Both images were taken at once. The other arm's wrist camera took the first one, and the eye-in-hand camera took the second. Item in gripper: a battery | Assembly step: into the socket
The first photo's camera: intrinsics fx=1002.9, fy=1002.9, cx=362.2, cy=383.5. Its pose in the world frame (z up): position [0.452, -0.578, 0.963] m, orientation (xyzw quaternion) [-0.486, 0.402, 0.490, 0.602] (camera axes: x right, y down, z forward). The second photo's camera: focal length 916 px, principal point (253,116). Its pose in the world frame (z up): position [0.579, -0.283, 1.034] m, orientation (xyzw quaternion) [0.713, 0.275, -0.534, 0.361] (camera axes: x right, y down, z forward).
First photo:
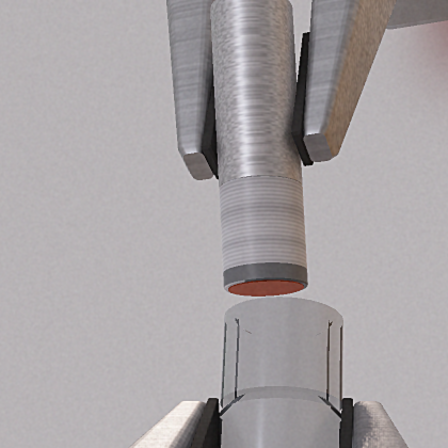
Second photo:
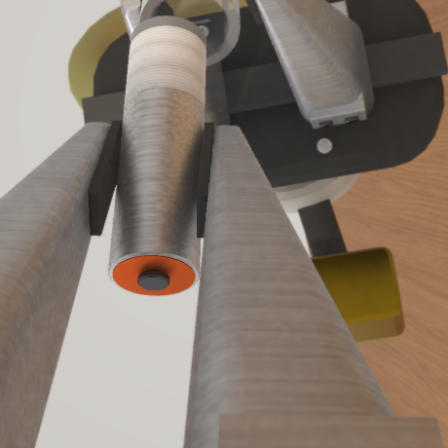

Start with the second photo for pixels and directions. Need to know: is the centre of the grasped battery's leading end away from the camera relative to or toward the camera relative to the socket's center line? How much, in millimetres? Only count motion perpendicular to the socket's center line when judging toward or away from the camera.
1.0 mm toward
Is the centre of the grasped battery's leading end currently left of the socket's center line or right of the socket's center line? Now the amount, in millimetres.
3.8 mm left
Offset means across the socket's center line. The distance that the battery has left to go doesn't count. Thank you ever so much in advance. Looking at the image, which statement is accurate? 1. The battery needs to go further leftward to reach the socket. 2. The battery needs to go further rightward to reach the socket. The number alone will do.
2
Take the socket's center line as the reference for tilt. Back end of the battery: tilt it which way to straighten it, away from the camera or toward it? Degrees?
Toward the camera, 13.5°
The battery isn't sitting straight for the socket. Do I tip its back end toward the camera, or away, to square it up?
Toward
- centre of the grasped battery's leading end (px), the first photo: (266,289)
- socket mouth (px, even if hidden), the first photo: (283,320)
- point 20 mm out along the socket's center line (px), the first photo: (286,212)
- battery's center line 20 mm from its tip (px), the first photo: (260,174)
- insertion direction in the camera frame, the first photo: [0.00, 0.95, -0.32]
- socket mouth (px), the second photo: (189,27)
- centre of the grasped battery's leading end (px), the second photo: (168,40)
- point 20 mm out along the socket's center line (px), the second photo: (186,88)
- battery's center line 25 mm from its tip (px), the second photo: (162,147)
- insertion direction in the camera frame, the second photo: [-0.02, -0.62, 0.78]
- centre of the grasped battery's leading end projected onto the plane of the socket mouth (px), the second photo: (170,21)
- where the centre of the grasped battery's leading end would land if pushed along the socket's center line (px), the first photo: (265,325)
